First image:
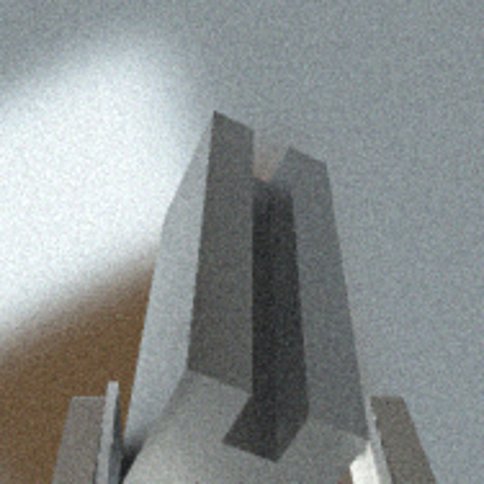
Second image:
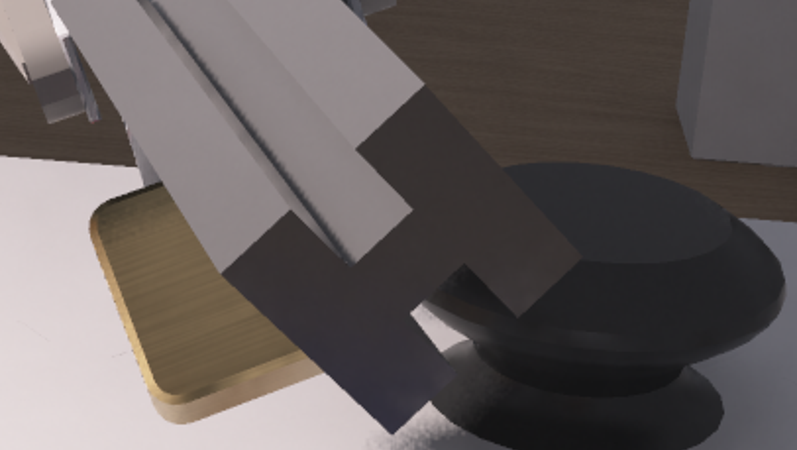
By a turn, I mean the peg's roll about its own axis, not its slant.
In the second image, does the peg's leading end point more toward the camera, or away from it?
toward

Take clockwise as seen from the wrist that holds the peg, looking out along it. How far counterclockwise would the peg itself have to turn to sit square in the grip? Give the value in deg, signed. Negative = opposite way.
24
